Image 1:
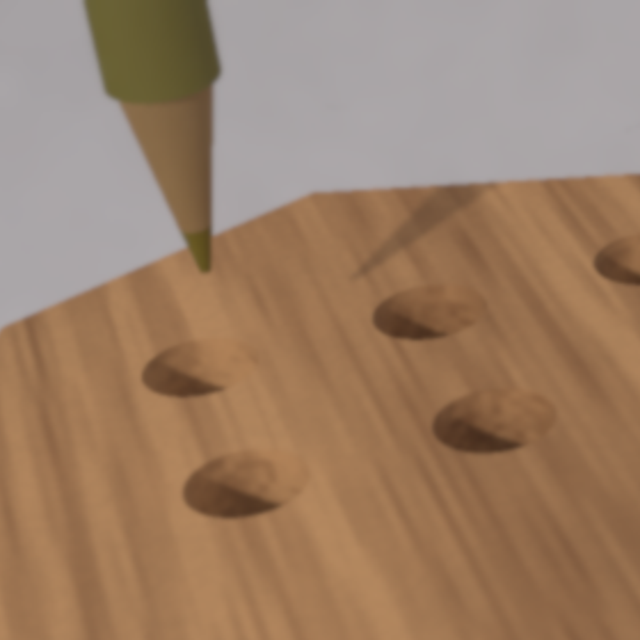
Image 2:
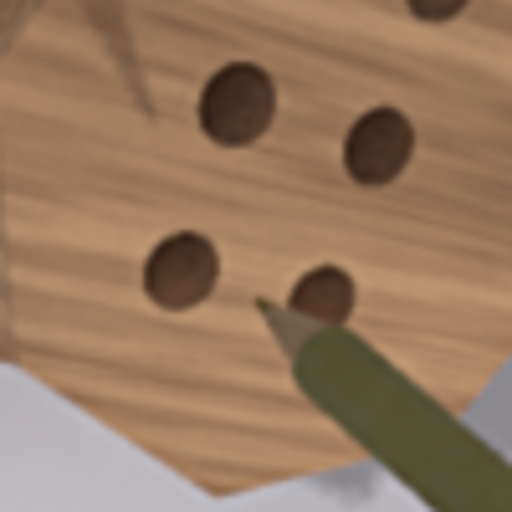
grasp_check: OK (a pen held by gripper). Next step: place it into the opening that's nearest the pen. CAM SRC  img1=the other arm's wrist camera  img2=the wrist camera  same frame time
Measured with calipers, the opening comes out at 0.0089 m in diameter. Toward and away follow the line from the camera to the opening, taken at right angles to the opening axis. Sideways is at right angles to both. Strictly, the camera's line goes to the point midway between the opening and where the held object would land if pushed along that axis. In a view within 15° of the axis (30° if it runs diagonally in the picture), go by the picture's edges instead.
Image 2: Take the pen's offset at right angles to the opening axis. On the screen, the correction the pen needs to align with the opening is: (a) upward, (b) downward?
(b) downward
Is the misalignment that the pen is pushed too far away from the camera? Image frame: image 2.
Yes
